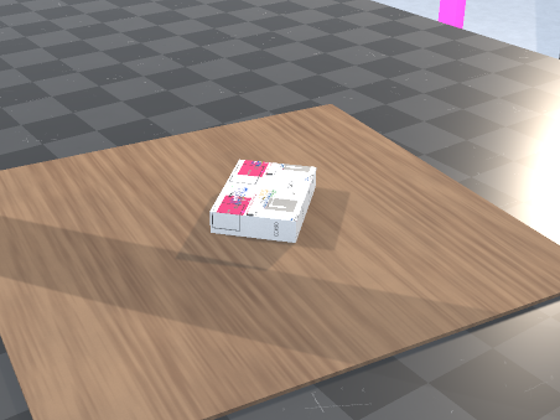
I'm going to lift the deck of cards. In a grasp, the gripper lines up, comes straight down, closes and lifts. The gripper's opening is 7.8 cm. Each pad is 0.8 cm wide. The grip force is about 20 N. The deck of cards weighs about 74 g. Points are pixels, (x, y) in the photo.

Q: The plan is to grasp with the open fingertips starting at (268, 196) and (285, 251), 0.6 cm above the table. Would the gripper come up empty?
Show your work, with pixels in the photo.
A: Way in: a finger hits the deck of cards at (273, 182).
Answer: Yes
